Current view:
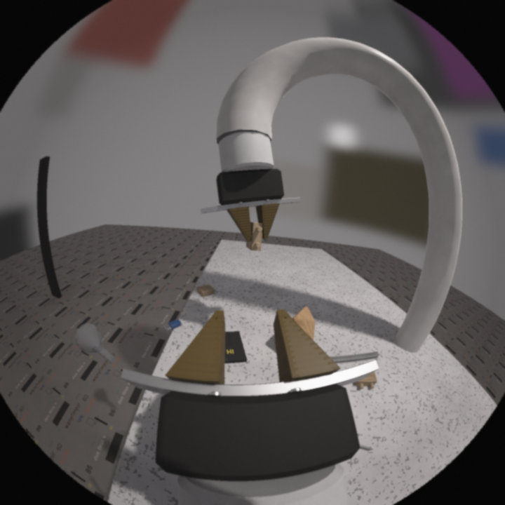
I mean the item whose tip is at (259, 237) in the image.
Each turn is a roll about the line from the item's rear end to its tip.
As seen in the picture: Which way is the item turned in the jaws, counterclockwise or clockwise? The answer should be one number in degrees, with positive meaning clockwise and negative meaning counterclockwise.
12
